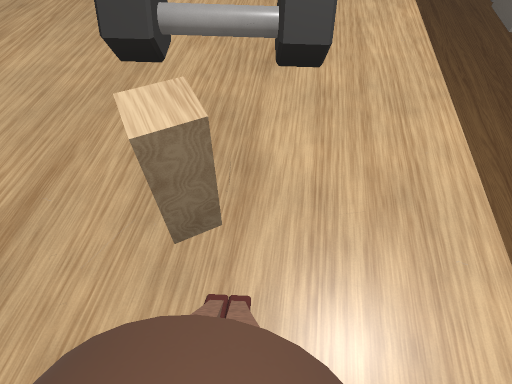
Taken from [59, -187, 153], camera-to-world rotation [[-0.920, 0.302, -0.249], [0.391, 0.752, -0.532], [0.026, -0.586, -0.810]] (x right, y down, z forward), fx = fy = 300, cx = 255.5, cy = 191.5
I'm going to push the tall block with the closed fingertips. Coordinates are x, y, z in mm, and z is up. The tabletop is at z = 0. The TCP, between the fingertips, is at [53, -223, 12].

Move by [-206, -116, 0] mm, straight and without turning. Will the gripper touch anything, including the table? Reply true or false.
false

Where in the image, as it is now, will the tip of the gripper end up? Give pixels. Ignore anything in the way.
[415, 76]

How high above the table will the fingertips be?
12 mm

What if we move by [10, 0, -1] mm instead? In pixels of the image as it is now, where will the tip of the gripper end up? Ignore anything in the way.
[207, 321]

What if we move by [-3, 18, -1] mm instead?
[250, 350]
